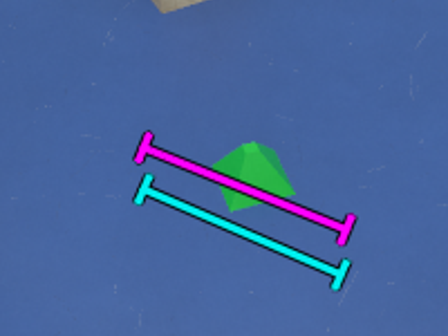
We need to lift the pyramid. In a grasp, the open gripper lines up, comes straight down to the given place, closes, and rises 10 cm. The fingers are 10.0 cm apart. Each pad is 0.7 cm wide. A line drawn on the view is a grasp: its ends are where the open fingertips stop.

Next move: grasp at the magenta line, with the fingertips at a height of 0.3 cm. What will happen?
It slips out of the fingers as they lift.
